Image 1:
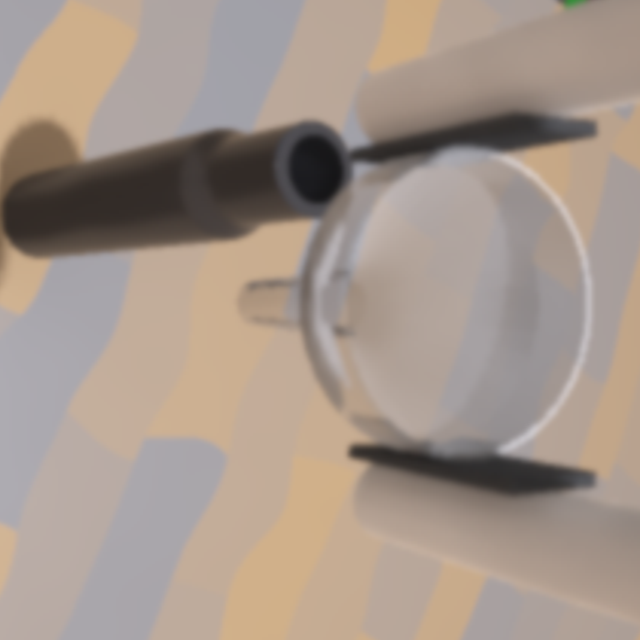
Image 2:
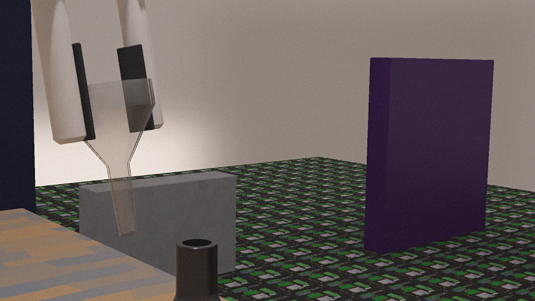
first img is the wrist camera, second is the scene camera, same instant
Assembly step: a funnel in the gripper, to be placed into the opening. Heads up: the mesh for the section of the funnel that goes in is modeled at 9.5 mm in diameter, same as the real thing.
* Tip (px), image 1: (257, 303)
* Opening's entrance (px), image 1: (316, 169)
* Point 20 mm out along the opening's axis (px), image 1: (389, 157)
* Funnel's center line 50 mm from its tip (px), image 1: (423, 303)
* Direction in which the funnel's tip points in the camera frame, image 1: [-0.30, 0.02, 0.95]
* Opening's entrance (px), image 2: (196, 242)
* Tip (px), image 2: (129, 234)
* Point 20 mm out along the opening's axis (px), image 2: (197, 196)
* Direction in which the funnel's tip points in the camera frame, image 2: [0.14, 0.99, 0.06]
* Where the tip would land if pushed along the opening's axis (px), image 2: (129, 250)
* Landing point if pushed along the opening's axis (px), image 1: (234, 303)

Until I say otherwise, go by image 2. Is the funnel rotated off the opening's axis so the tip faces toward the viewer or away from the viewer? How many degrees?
Toward, 5°

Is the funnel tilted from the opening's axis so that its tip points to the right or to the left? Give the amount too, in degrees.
Right, 9°

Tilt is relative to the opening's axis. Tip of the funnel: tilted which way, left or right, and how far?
9° to the right

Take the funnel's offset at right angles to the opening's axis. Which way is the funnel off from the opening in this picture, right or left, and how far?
Left, 28.2 mm

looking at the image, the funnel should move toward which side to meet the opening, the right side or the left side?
the right side

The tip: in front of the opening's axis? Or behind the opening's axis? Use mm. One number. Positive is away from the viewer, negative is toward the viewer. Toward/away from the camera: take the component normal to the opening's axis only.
-10.3

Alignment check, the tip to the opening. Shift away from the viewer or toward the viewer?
Away
